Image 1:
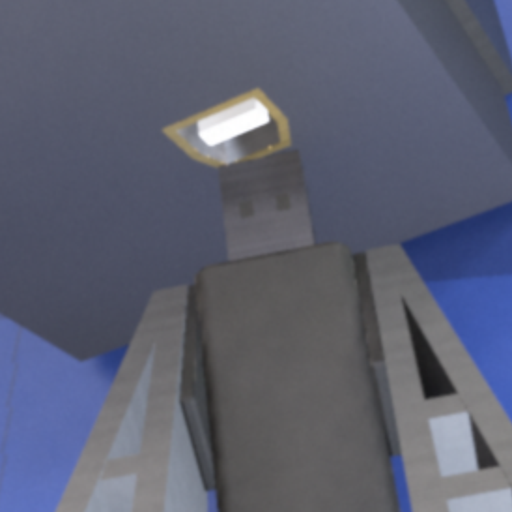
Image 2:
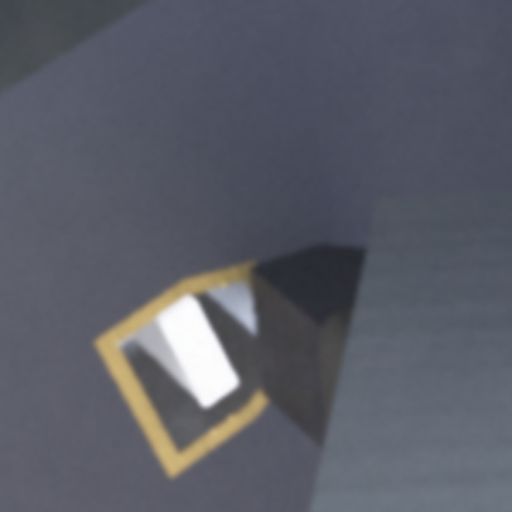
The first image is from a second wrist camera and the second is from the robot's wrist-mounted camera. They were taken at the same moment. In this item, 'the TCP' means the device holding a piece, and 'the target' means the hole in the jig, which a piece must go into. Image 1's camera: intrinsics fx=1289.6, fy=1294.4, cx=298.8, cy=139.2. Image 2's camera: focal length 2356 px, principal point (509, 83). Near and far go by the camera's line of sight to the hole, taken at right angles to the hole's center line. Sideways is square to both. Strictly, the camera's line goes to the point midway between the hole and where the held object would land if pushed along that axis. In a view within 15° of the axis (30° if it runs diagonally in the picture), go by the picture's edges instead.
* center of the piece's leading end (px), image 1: (264, 176)
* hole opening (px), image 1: (234, 134)
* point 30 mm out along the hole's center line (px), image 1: (272, 427)
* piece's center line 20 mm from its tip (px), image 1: (290, 359)
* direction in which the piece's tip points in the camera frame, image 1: [-0.13, -0.80, 0.58]
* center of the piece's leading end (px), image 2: (311, 309)
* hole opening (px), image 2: (206, 359)
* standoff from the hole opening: 1.4 mm
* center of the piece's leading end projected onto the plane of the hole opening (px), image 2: (299, 299)
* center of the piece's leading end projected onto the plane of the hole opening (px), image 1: (262, 165)
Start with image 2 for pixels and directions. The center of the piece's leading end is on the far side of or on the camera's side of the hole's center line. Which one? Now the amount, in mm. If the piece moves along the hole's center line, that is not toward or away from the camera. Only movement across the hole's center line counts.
2.2 mm to the far side
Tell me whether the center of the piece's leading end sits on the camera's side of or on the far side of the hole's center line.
far side
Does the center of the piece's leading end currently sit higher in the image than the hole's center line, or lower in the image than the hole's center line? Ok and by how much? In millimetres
5.8 mm higher
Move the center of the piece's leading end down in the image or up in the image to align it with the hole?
down
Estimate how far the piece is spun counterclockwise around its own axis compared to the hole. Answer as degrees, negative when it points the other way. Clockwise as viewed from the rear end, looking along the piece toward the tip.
-18
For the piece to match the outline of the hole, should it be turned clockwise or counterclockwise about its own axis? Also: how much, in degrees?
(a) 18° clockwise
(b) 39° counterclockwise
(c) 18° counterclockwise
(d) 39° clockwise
c
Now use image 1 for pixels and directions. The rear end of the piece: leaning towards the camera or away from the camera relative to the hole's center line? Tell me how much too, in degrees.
0°
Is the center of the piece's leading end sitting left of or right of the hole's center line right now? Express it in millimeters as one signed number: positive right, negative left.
2.3
